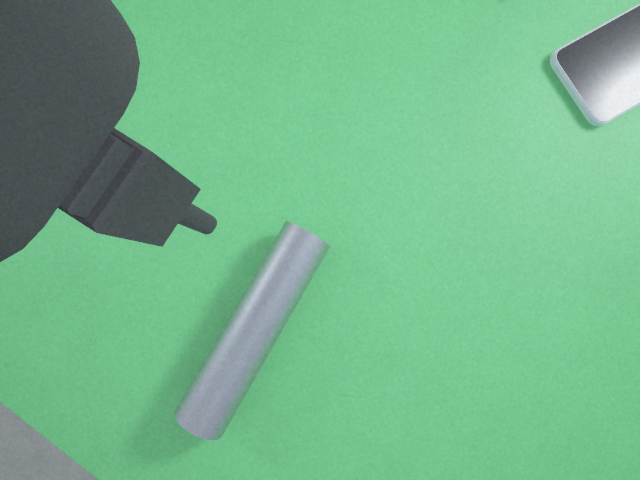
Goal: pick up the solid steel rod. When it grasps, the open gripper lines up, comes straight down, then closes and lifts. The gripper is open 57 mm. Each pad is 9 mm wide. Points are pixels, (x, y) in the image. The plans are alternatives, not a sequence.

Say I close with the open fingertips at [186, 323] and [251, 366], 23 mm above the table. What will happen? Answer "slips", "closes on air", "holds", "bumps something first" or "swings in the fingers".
bumps something first

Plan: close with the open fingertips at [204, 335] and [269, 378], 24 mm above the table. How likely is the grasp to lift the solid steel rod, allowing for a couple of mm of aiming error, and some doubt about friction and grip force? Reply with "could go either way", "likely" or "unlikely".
unlikely
